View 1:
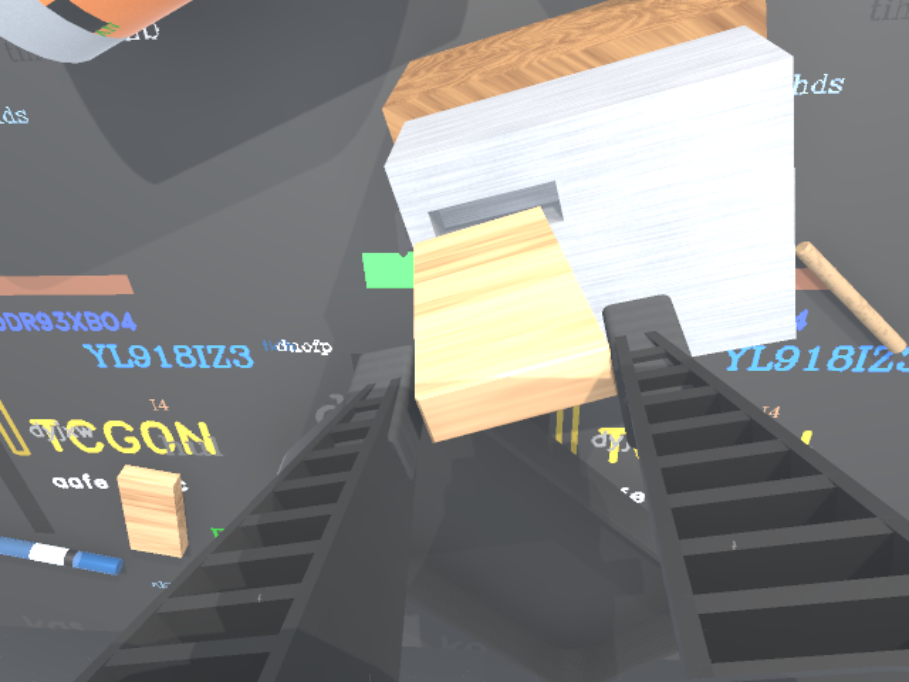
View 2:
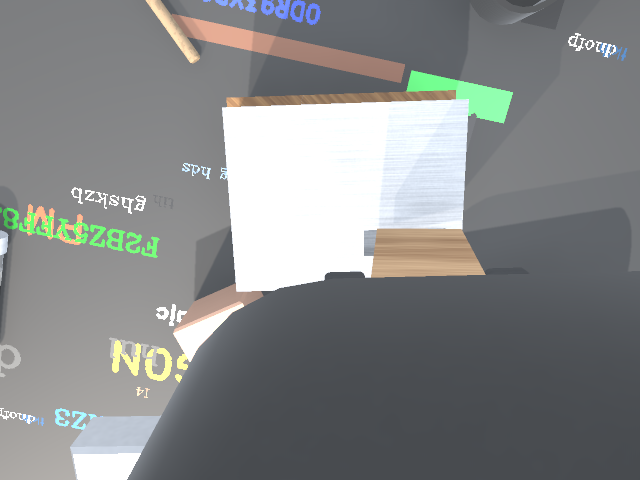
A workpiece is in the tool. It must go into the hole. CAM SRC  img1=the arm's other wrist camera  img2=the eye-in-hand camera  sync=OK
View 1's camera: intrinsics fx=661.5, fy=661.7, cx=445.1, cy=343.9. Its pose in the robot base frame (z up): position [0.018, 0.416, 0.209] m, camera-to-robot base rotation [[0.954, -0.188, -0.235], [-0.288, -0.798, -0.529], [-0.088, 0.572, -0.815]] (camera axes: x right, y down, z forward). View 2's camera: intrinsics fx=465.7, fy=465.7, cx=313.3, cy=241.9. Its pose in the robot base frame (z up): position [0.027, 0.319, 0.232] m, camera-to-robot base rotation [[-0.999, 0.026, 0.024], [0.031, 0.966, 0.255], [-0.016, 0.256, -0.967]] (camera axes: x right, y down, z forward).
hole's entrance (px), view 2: [404, 242]
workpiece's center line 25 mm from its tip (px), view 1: [494, 297]
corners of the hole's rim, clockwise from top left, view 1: [427, 212], [555, 180], [563, 220], [440, 249]
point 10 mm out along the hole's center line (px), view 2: [409, 250]
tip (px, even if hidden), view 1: [481, 242]
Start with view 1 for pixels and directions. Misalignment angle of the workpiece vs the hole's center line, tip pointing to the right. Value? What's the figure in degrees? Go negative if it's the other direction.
-7
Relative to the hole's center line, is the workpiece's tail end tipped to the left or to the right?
right
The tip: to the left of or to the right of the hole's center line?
left
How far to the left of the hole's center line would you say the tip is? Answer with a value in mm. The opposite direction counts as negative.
2.4
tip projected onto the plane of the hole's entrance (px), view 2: [414, 235]
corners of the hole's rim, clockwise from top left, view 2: [364, 230], [445, 228], [444, 254], [364, 256]
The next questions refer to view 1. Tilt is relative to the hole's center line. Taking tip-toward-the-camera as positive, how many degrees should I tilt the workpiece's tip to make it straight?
5 degrees
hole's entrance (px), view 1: [495, 216]
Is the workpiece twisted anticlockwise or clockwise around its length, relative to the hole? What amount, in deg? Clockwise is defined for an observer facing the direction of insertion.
0°
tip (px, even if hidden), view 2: [418, 240]
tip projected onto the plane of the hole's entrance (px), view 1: [483, 229]
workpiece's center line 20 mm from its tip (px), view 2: [421, 260]
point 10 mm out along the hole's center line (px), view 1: [494, 237]
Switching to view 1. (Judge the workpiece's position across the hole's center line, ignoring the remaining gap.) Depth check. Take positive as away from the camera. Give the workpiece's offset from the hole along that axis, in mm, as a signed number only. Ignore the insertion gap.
+3.1
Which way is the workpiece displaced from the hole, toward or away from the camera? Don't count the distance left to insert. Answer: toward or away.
away
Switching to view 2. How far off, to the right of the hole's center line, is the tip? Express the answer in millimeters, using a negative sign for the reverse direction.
3.2
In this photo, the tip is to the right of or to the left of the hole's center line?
right
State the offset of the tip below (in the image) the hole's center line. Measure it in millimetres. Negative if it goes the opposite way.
-2.3
